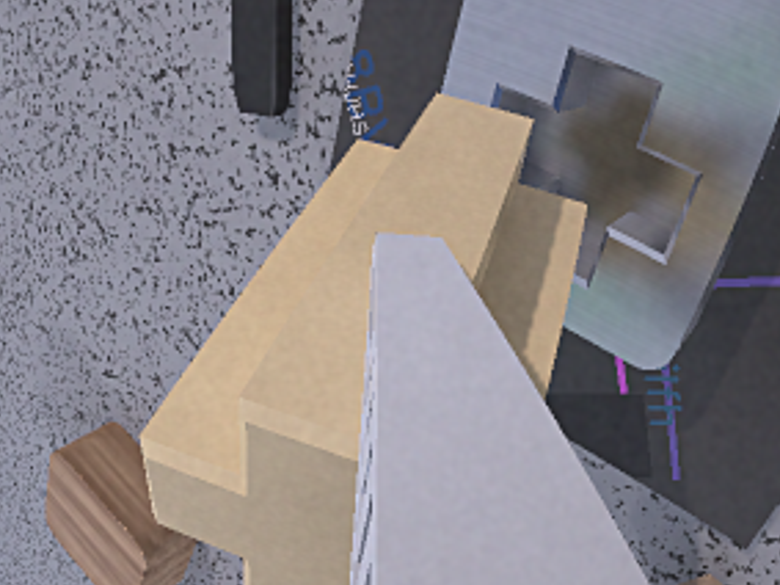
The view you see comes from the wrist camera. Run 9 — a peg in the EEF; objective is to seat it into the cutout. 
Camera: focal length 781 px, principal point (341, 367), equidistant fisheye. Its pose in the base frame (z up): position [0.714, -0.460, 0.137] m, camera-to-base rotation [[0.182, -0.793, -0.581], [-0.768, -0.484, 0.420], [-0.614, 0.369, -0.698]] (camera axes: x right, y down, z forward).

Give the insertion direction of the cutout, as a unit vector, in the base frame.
[0.00, 0.00, -1.00]
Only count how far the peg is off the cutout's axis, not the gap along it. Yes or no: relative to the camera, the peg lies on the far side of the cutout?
Yes
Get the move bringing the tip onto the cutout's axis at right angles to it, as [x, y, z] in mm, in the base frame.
[6.9, -10.0, 0.0]
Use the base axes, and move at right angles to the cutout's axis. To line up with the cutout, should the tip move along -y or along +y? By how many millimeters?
10.0 mm -y
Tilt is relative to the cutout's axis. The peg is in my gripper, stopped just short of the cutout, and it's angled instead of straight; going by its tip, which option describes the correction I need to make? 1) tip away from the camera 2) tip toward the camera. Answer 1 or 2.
2
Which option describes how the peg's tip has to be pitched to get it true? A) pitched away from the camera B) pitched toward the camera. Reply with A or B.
B
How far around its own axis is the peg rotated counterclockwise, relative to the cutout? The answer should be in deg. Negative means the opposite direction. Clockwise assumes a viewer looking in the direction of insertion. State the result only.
0.1
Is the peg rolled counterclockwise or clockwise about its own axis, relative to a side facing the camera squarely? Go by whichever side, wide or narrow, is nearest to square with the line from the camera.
Counterclockwise
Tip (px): (464, 204)
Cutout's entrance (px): (581, 170)
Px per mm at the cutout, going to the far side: 5.6
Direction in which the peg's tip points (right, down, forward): [0.35, -0.65, 0.67]
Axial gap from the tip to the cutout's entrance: 18.0 mm
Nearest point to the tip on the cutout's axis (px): (535, 190)
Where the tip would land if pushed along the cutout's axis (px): (516, 183)
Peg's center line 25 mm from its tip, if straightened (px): (366, 246)
